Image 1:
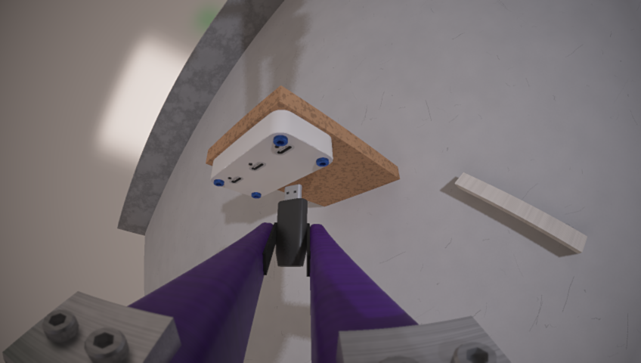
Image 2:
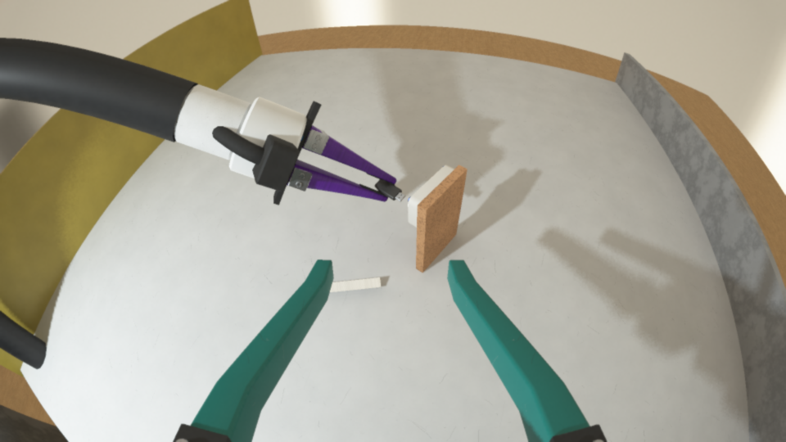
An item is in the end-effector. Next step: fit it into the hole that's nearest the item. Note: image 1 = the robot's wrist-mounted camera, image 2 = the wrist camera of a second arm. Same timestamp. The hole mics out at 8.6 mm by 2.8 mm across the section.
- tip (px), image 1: (293, 186)
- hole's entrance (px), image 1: (284, 149)
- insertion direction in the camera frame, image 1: [-0.03, -0.90, 0.43]
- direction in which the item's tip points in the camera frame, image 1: [0.01, -0.92, 0.39]
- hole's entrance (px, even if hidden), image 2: (414, 201)
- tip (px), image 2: (403, 198)
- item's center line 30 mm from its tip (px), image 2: (381, 184)
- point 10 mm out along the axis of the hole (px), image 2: (406, 196)
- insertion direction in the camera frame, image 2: [0.76, 0.48, -0.44]
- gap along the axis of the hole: 15.4 mm
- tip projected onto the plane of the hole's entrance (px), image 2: (415, 205)
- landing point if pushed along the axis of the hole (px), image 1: (293, 156)
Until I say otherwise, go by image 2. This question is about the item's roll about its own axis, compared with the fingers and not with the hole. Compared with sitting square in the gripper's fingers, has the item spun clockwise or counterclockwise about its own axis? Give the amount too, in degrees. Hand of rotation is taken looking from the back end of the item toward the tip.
counterclockwise, 29°
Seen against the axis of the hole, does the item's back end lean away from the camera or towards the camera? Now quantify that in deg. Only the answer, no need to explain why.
away, 2°
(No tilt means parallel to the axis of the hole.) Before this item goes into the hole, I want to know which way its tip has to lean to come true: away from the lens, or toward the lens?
Away from the lens
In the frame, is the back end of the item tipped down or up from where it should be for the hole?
up
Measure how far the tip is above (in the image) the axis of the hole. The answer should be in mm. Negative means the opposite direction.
-3.0
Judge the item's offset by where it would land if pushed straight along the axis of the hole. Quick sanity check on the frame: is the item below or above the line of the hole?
Below
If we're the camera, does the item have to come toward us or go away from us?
toward us
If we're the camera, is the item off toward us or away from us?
away from us
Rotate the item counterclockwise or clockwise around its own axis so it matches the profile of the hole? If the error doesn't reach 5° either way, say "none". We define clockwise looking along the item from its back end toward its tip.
counterclockwise
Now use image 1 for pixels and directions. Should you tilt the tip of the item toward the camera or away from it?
away
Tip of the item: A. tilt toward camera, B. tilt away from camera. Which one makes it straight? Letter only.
B
